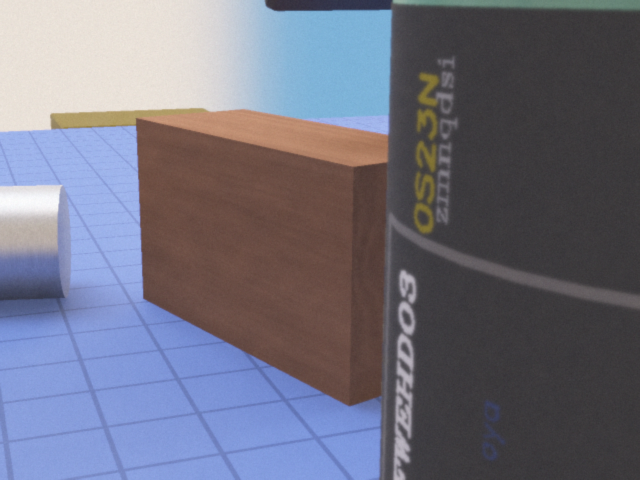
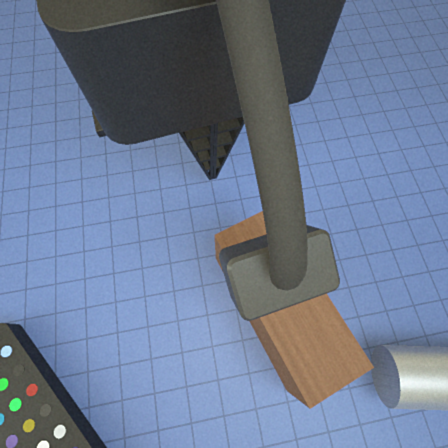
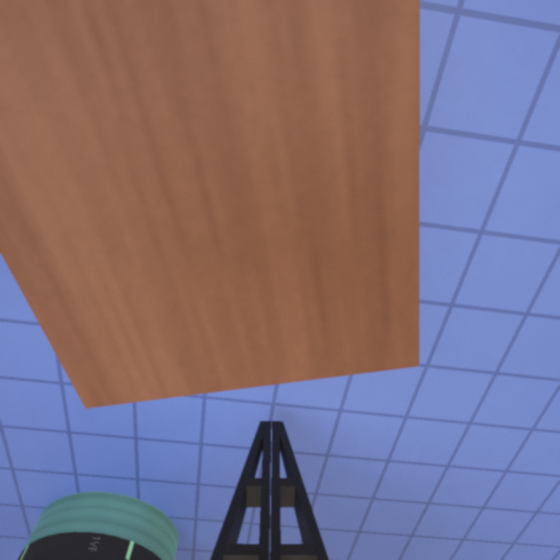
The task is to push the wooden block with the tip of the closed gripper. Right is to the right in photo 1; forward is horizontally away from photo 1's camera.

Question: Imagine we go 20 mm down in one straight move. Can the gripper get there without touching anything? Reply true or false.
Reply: false
